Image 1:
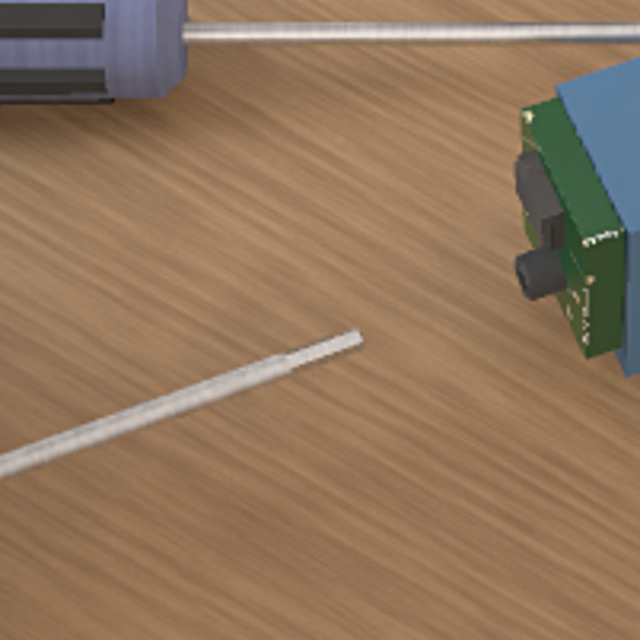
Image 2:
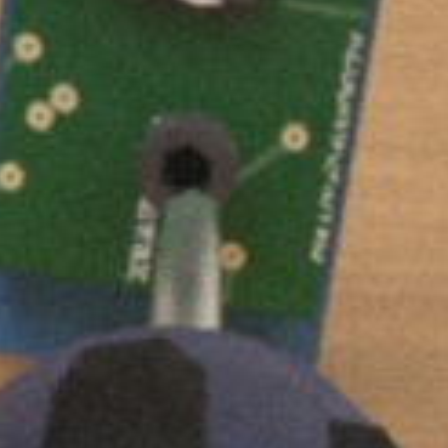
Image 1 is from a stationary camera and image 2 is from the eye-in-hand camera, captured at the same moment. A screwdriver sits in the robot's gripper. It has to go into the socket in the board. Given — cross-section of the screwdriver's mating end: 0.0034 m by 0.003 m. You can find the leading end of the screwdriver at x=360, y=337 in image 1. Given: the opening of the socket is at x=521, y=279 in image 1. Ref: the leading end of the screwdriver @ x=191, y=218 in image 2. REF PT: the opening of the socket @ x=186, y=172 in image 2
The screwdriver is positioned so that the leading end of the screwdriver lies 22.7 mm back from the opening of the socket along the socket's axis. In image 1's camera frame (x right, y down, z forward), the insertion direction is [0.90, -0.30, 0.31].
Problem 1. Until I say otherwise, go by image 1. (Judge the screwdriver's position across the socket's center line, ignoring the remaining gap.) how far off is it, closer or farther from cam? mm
closer, 1 mm
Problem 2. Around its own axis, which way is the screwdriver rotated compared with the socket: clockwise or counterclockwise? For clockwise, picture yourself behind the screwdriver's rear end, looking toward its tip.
Counterclockwise
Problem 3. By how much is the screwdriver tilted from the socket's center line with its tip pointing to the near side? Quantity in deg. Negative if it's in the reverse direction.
0
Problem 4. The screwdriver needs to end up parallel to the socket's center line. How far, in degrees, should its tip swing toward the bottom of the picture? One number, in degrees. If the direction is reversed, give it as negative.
0
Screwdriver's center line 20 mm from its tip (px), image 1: x=214, y=390
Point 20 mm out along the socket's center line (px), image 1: x=379, y=330
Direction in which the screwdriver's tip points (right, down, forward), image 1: [0.90, -0.30, 0.31]
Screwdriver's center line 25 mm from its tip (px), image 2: x=186, y=299
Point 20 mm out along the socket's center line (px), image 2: x=178, y=224
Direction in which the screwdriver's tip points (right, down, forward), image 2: [0.00, -0.37, 0.93]
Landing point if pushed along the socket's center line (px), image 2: x=198, y=159
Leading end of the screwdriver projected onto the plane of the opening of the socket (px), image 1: x=523, y=279
